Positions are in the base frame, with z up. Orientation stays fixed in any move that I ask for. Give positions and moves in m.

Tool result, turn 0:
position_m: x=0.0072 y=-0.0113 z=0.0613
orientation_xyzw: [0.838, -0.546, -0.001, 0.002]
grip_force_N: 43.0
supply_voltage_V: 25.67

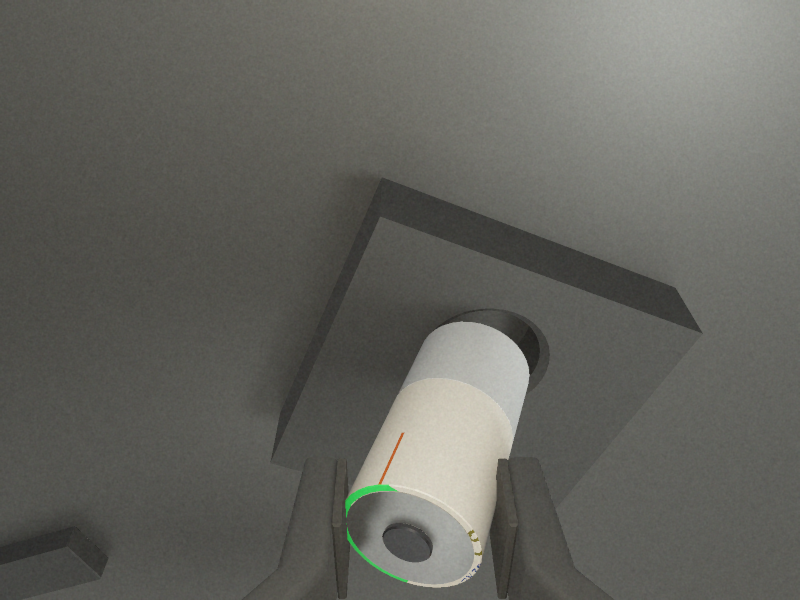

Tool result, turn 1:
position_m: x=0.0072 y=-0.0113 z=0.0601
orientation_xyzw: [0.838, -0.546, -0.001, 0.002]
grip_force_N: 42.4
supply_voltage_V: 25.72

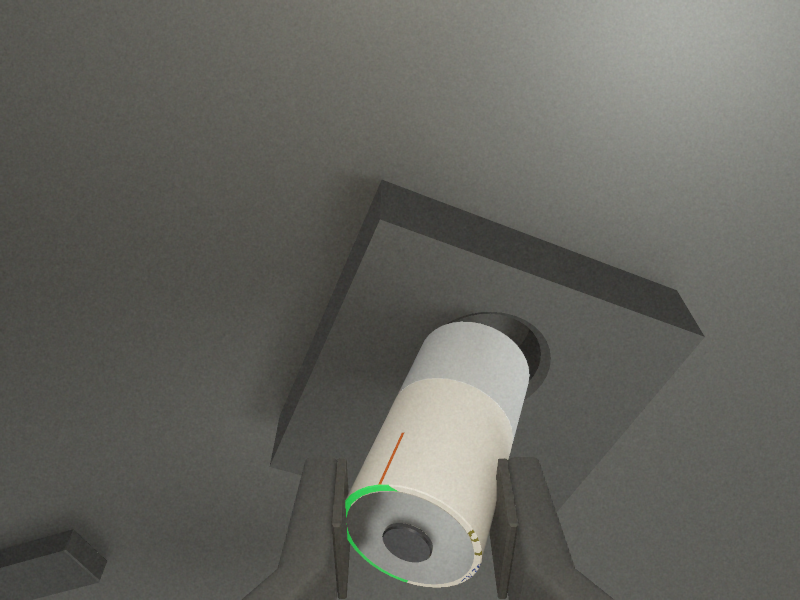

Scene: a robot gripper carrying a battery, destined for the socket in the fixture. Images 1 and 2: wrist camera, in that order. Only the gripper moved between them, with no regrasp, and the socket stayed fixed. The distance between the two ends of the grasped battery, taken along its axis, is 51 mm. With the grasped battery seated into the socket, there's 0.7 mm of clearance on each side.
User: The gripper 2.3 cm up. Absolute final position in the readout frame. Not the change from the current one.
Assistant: x=0.0072 y=-0.0113 z=0.0831
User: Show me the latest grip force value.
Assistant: 42.4 N
